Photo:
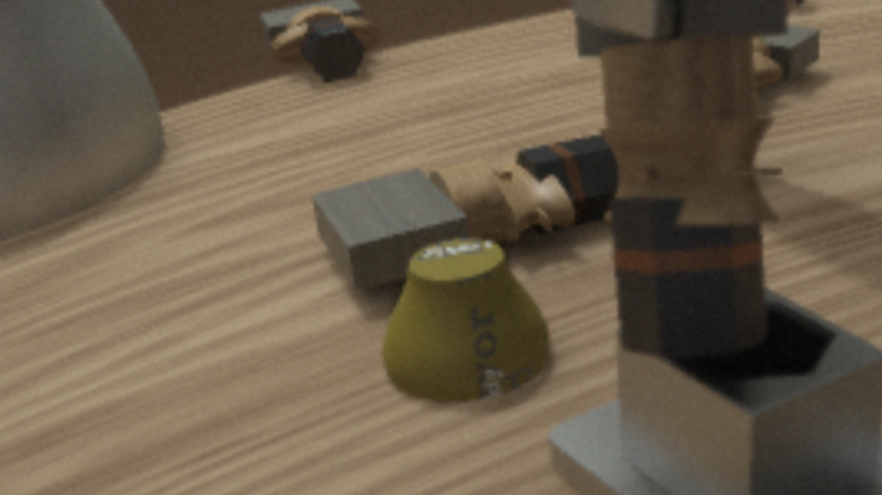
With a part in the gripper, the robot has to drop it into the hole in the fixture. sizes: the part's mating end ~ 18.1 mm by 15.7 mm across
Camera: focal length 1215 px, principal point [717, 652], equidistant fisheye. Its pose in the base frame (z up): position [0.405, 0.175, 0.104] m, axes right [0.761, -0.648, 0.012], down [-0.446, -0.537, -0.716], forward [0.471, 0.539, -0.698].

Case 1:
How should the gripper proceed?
Swing the part's upper end 4° right and 19° toward the camera, pivoting on its leading end. Roll it 4° counterclockwise, as seen from its upper end. Shift the part 7.3 mm right and 7.5 mm away from the camera. Then guide it straight in.

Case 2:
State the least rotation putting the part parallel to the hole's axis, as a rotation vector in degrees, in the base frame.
[17, -10, 0]

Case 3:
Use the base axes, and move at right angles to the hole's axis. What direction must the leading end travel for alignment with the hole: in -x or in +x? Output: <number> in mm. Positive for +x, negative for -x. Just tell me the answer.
+10.4

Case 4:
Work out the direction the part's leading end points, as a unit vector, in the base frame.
[-0.17, -0.30, -0.94]
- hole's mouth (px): [751, 339]
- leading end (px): [694, 345]
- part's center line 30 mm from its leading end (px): [679, 103]
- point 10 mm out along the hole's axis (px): [754, 271]
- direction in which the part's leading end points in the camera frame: [0.06, 0.91, 0.42]
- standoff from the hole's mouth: 3.2 mm
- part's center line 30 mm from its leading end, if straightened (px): [695, 116]
